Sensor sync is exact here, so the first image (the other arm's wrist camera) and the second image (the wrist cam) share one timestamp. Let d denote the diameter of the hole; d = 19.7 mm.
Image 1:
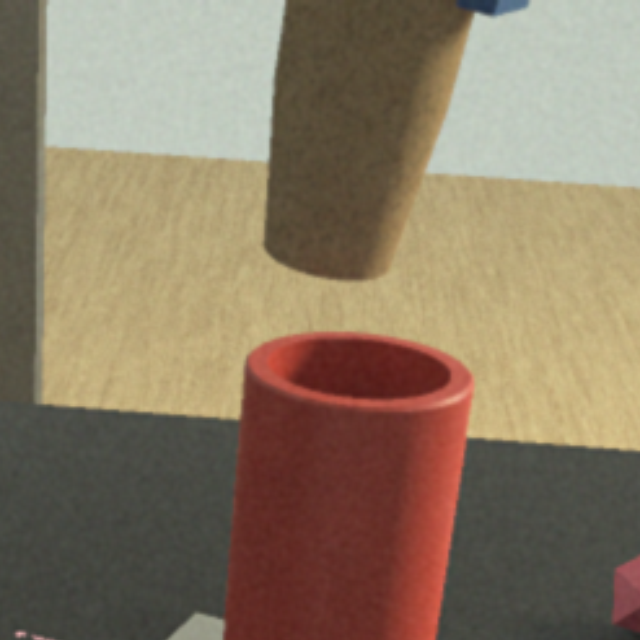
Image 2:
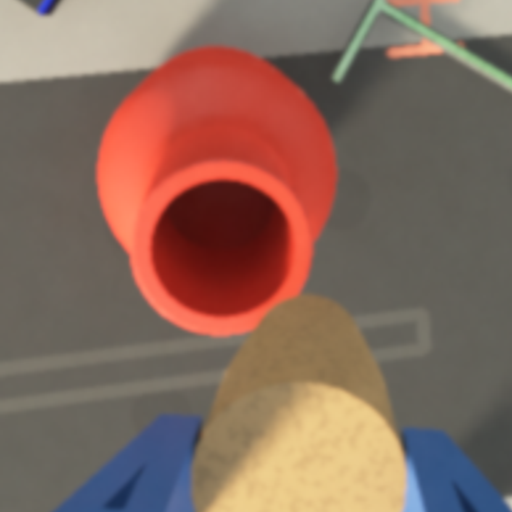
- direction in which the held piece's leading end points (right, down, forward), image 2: [-0.01, -0.18, 0.98]
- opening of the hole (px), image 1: [359, 367]
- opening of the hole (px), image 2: [223, 249]
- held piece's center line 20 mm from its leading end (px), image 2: [303, 411]

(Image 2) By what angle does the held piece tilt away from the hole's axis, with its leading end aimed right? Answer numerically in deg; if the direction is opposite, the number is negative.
7

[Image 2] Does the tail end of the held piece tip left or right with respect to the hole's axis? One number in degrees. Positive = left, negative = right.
7
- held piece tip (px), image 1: [326, 255]
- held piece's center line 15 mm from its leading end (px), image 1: [355, 120]

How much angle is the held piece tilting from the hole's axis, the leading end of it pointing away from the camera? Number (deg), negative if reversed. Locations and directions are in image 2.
2
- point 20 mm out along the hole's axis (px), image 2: [225, 295]

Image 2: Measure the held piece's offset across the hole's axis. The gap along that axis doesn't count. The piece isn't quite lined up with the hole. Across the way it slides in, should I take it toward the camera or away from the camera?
toward

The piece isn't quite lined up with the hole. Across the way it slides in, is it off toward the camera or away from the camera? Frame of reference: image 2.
away
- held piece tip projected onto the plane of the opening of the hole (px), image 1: [320, 320]
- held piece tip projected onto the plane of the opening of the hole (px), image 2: [301, 327]
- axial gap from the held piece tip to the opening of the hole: 7.5 mm
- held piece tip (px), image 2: [306, 346]

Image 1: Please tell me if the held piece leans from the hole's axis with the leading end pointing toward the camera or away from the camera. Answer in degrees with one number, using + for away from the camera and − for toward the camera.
4

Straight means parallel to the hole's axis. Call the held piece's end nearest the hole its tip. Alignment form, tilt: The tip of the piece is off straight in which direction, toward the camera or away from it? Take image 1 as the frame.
The tip is off straight by 4° away from the camera.
